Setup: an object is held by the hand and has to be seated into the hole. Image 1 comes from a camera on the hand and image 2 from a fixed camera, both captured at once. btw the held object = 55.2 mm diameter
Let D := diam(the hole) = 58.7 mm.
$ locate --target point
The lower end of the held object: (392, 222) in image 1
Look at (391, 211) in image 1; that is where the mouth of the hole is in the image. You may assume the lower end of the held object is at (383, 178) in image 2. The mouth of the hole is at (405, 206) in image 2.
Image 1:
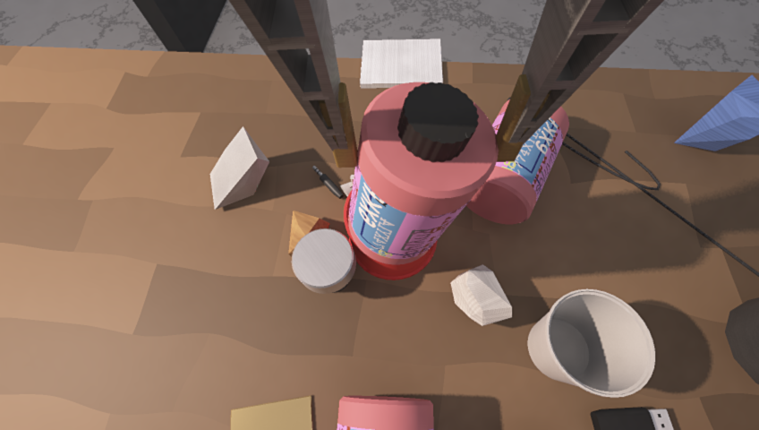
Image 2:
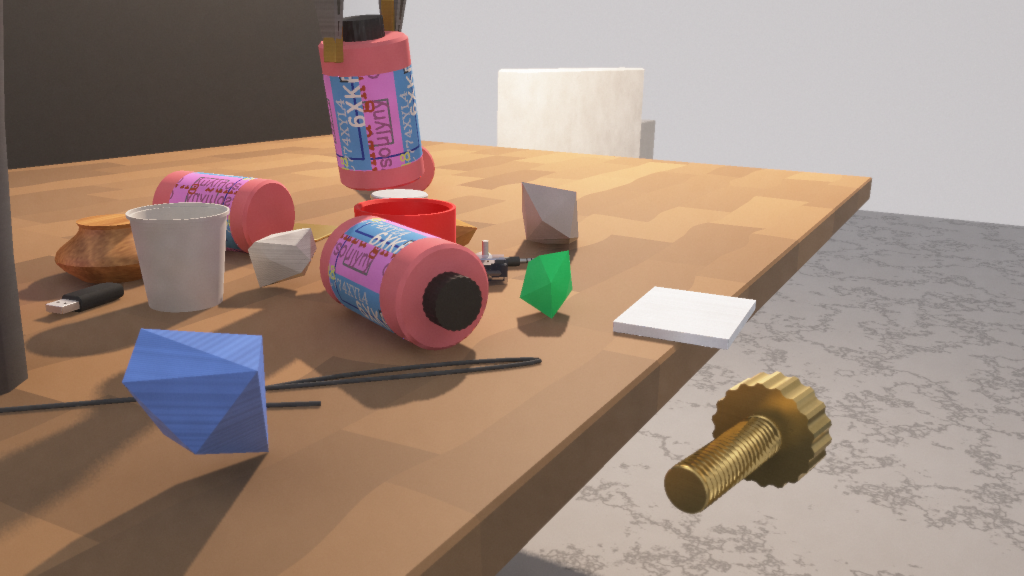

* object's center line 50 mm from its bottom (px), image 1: (410, 182)
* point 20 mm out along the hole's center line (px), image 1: (391, 197)
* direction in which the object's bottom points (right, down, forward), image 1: [-0.14, 0.41, 0.90]
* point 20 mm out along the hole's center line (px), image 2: (404, 175)
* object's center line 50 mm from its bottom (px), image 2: (372, 102)
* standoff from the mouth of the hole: 17.3 mm
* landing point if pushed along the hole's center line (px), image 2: (383, 204)
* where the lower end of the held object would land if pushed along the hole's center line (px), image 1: (393, 233)

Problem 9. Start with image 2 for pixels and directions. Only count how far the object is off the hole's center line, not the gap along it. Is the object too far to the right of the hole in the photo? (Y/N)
N

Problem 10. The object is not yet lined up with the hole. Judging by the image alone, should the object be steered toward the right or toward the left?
Toward the right

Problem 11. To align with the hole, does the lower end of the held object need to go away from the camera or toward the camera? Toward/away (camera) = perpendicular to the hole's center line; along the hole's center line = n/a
toward

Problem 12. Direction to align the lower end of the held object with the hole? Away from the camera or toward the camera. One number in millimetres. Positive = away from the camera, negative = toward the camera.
-7.8

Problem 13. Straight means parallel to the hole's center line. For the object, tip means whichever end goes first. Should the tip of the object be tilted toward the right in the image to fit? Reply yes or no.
no

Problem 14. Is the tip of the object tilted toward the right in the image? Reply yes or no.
yes

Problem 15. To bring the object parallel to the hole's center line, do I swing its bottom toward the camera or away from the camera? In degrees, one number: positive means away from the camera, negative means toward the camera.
-8

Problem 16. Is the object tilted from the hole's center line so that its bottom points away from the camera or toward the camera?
away
